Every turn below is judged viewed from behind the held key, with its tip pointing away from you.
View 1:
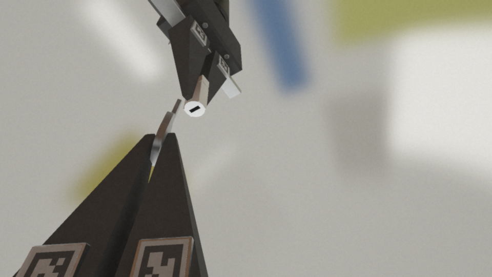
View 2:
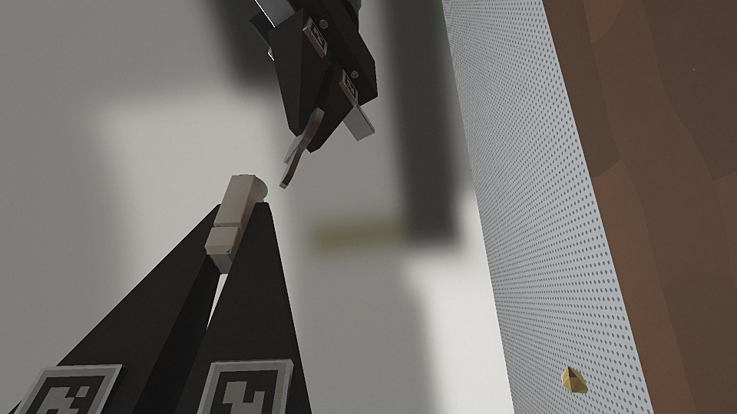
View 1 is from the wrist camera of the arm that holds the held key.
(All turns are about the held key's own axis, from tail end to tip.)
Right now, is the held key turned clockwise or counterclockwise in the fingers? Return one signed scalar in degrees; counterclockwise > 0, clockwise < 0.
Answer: -24
